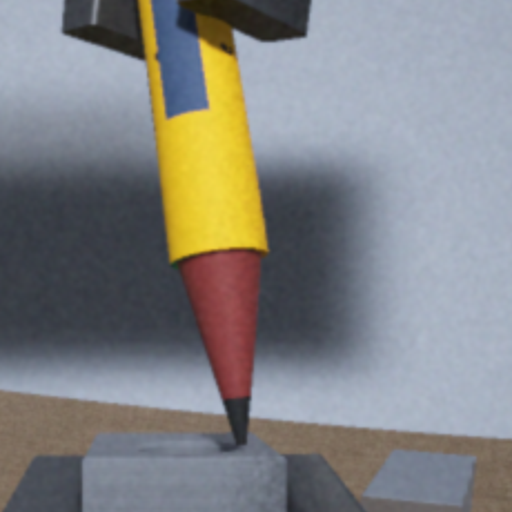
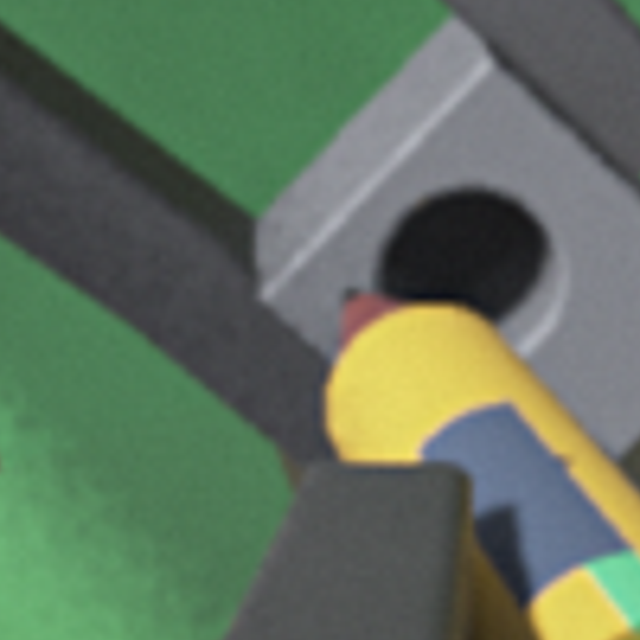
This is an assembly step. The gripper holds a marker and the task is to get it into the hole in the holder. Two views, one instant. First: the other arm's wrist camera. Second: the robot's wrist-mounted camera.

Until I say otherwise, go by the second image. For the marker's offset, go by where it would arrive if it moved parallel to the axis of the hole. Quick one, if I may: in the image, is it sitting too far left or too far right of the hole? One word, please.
left

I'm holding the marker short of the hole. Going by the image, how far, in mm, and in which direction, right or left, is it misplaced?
10 mm, left

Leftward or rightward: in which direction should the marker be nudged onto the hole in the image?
Rightward

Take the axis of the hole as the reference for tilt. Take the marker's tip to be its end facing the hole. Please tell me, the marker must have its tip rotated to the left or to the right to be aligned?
To the right.

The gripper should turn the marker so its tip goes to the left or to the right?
So the tip goes to the right.
